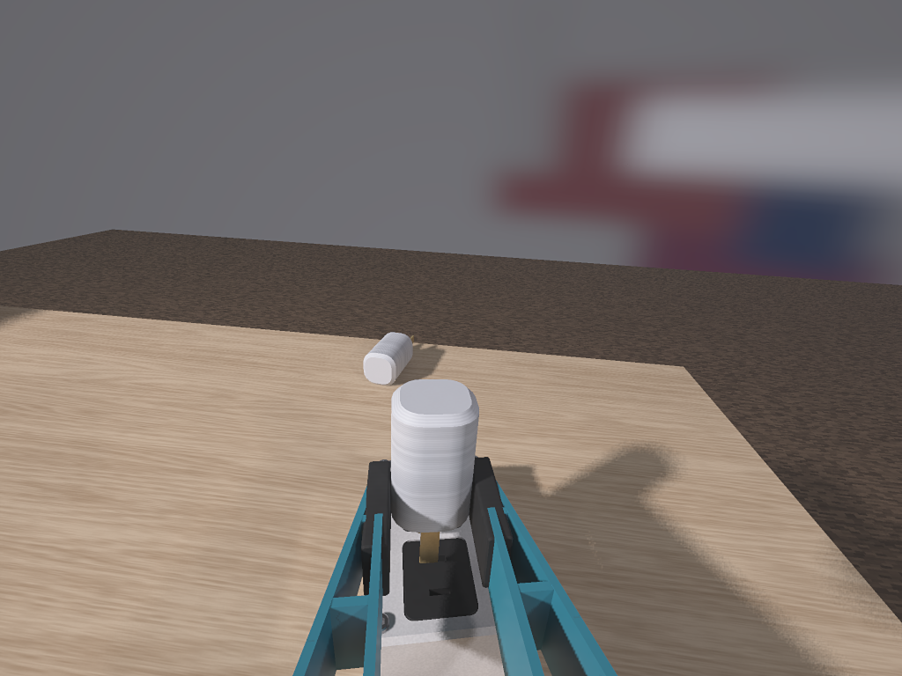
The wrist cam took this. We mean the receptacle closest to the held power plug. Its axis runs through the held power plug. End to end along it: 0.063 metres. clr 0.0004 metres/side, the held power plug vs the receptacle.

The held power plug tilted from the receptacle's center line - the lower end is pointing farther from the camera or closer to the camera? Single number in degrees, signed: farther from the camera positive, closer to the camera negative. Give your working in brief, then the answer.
If it were straight, the held power plug would be seen about 40° from end-on
It's seen about 41° from end-on
Its top leans 41 - 40 = 1° farther from the camera, so its lower end points closer to the camera
Final answer: -1
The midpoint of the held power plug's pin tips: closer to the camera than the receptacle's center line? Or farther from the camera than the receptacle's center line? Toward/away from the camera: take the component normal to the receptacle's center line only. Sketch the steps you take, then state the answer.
Lower end at (427, 546), receptacle at (437, 574)
Gap along the axis ≈ 6.4 mm
Pushed straight in, it lands at (426, 558)
Its miss has a component of 15.5 px farther from the camera
Scale that way ≈ 2.51 px/mm
Offset = 15.5 / 2.51 = 6.2 mm
Final answer: farther
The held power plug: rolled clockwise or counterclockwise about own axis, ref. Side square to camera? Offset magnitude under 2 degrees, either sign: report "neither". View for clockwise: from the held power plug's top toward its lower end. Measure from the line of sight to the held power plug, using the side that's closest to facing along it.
counterclockwise
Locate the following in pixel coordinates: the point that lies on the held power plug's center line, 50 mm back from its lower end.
(433, 430)
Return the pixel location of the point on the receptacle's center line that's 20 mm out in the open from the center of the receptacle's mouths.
(439, 533)
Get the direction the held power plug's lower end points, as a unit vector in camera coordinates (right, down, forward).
[-0.06, 0.92, 0.39]
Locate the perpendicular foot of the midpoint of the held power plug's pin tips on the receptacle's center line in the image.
(438, 562)
